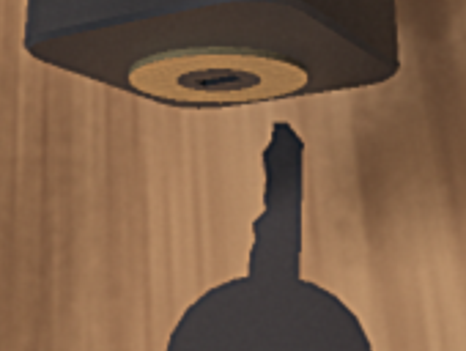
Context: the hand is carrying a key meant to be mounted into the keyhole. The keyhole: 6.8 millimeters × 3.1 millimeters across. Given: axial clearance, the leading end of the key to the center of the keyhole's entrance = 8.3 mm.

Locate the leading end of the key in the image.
(280, 127)

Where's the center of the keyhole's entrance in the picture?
(218, 80)

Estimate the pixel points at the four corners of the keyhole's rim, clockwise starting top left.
(193, 81), (233, 74), (244, 79), (204, 86)

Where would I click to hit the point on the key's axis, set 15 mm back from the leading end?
(275, 229)

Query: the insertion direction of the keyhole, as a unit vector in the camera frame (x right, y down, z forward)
[-0.02, -0.93, 0.36]

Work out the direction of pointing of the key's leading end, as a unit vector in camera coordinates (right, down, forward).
[0.05, -0.76, 0.64]

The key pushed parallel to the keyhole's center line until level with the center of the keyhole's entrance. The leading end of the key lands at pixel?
(279, 69)

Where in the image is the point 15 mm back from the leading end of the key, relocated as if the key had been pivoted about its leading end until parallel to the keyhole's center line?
(282, 240)

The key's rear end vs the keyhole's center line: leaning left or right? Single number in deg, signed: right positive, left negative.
-4

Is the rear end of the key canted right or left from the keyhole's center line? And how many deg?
Left, 4°

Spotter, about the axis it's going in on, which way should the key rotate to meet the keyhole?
Counterclockwise

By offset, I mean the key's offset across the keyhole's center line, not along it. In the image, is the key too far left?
No

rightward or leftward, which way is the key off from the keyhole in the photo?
rightward

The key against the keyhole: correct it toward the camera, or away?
away

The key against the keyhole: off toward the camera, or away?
toward the camera

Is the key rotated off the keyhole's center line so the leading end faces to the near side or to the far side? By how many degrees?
Far side, 19°

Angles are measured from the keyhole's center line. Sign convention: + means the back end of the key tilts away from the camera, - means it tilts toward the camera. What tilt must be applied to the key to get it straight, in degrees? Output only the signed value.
+19

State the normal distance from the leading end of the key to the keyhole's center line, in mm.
10.2 mm
